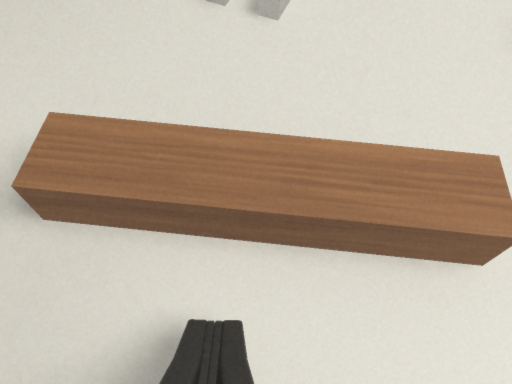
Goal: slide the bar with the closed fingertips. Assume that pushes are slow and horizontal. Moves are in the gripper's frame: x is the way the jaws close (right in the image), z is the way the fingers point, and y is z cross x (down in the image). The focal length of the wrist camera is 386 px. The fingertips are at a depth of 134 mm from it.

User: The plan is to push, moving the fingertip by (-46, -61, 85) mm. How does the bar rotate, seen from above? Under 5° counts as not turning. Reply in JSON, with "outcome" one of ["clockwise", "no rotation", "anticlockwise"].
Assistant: {"outcome": "clockwise"}

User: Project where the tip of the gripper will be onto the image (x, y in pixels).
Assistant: (135, 114)

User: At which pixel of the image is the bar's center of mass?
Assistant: (265, 188)
